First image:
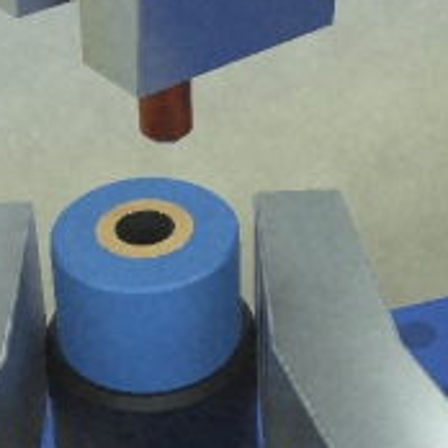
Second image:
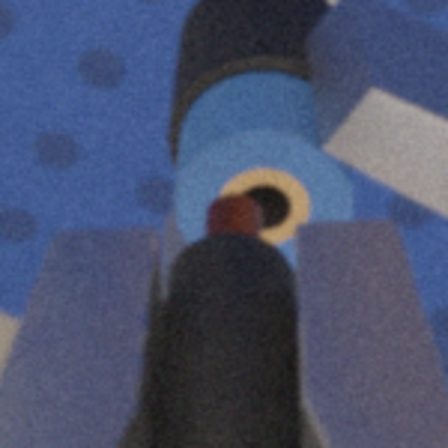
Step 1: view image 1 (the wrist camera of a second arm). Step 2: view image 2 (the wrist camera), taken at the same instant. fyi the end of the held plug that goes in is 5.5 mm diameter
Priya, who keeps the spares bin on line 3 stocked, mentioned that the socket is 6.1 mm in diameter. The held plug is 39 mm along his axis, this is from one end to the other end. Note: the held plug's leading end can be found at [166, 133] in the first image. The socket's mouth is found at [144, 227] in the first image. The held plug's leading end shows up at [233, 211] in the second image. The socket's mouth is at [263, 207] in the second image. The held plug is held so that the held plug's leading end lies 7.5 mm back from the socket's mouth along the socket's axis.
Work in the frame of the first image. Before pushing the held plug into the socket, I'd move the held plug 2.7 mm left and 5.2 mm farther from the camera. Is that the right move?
Not yet. That move goes the wrong way. Move the held plug 2.7 mm left and 5.2 mm closer to the camera. Then slide it straight in.
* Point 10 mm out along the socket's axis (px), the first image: [139, 140]
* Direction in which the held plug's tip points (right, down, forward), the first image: [0.03, 0.93, 0.36]
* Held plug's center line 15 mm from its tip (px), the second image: [230, 313]
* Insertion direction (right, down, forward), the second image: [-0.04, -0.41, 0.91]
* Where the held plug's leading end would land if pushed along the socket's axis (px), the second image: [235, 167]
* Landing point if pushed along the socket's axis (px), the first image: [169, 196]
